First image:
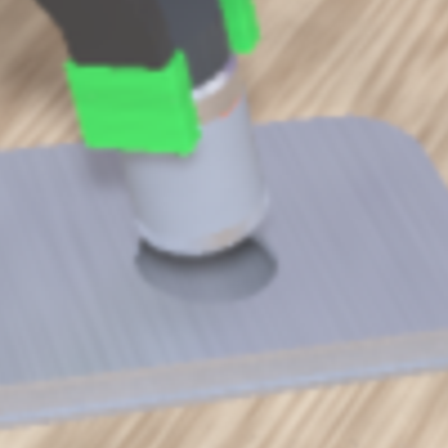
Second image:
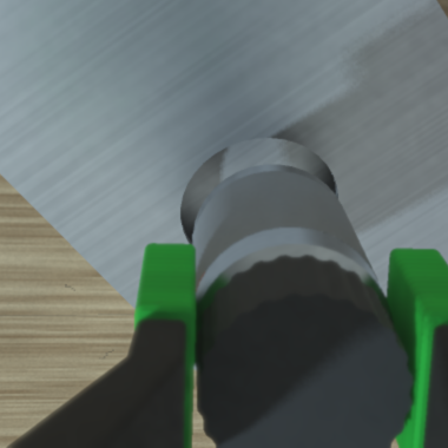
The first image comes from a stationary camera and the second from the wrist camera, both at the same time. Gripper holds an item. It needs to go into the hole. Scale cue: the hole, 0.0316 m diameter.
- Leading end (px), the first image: [204, 218]
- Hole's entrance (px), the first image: [205, 259]
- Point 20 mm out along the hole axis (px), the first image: [211, 184]
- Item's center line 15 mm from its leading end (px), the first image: [191, 163]
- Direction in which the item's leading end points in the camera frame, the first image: [0.20, 0.82, 0.53]
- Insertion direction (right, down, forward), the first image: [-0.05, 0.85, 0.53]
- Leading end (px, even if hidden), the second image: [270, 235]
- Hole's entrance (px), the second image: [260, 208]
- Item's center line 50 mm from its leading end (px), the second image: [301, 378]
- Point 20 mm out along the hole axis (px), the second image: [279, 270]
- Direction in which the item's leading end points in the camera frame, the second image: [-0.01, -0.21, 0.98]
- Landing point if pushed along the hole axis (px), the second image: [260, 204]
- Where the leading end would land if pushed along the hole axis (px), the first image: [201, 258]
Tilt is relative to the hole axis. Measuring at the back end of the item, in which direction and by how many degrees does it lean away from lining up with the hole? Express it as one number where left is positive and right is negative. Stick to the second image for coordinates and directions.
+2°
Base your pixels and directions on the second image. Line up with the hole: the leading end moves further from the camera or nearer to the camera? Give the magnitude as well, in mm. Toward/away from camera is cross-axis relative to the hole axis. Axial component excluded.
Further, 1.0 mm
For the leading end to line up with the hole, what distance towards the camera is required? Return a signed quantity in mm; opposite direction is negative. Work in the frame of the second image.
-1.0
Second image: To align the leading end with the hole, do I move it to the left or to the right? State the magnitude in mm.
Left, 0.3 mm
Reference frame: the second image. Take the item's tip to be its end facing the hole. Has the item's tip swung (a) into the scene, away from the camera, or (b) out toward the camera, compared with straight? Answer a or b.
a
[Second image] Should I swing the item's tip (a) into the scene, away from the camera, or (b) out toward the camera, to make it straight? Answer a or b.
b
